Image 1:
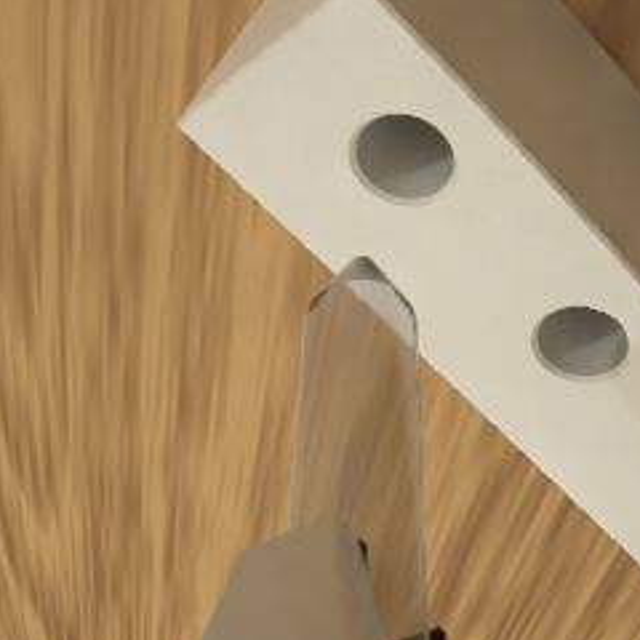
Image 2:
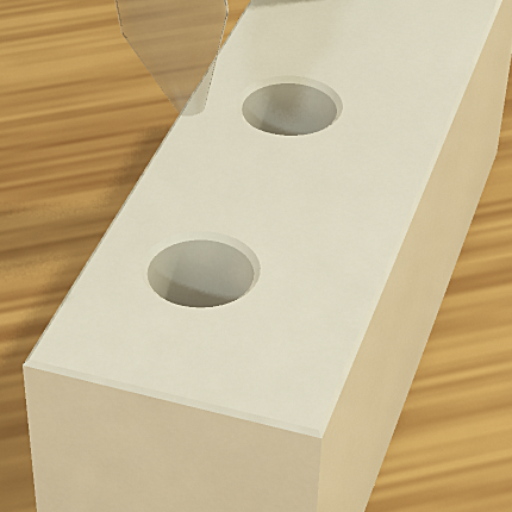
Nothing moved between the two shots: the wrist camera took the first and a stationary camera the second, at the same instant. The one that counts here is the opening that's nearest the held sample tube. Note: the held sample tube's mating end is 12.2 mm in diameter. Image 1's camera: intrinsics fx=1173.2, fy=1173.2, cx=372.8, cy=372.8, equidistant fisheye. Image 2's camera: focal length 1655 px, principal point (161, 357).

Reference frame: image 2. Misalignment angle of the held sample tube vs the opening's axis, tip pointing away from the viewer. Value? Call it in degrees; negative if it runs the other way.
-10.6
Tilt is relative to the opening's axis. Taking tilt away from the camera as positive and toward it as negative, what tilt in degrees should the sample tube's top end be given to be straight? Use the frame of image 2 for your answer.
-10.6°
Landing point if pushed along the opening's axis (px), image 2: (191, 268)
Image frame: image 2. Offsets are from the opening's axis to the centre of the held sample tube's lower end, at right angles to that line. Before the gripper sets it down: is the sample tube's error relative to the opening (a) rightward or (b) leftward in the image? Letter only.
b
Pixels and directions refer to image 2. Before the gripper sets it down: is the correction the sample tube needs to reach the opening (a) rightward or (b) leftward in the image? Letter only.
a
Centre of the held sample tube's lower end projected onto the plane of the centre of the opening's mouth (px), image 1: (406, 154)
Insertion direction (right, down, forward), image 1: [0.24, -0.68, 0.69]
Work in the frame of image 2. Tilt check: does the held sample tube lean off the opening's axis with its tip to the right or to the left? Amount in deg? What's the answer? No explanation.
9.7° right
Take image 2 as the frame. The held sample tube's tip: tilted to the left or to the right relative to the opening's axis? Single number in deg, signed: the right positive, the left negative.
9.7
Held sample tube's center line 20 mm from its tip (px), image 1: (359, 381)
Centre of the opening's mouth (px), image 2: (200, 268)
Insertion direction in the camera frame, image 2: [0.01, 0.73, 0.68]
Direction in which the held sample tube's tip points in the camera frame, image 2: [0.18, 0.83, 0.52]
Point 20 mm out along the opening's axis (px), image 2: (200, 134)
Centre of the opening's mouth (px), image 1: (403, 160)
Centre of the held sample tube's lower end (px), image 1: (361, 266)
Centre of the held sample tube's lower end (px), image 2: (191, 110)
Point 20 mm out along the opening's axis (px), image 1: (365, 254)
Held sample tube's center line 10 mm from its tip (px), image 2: (176, 28)
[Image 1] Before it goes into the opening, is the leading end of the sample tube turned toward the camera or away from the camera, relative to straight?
away
